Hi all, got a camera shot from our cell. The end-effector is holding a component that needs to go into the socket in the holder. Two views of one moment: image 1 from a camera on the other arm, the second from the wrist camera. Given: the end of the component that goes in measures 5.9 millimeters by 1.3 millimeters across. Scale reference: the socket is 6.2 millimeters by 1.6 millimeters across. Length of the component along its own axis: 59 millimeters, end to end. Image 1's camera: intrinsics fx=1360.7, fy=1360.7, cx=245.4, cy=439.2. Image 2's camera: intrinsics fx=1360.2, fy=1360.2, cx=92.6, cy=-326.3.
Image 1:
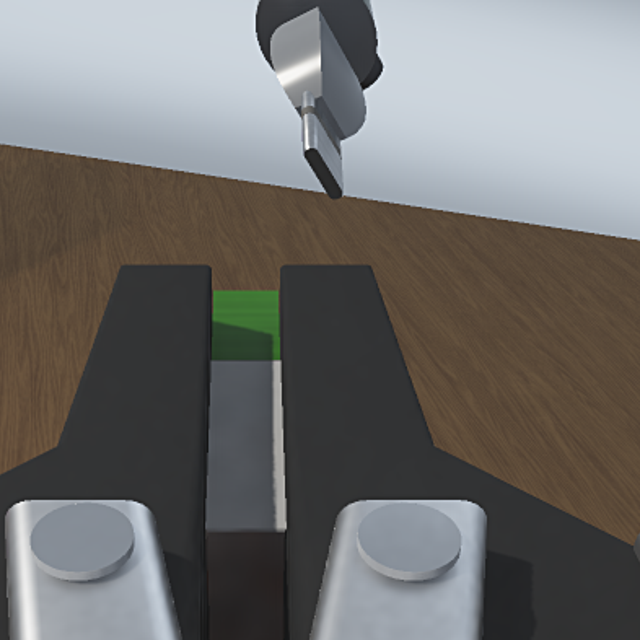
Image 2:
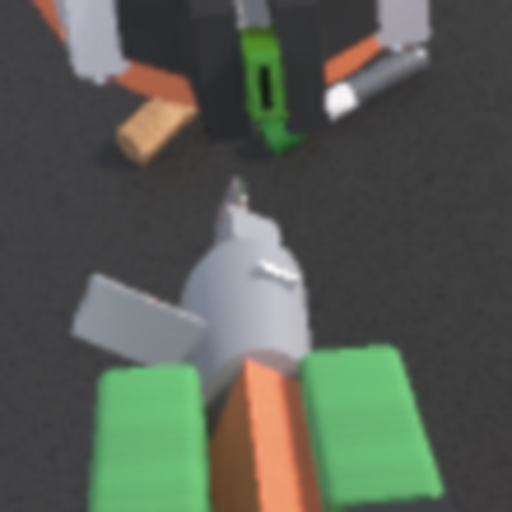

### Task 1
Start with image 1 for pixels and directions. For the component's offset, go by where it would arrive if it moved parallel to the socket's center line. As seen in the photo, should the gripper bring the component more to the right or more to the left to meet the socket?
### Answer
It should bring it more to the left.
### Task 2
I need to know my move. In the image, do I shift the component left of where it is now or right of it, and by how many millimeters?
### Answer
Left of it, 6.4 mm
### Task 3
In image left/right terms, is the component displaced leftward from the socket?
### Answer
No
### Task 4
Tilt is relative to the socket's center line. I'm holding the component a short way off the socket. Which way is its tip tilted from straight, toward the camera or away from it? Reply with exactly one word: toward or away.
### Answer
away
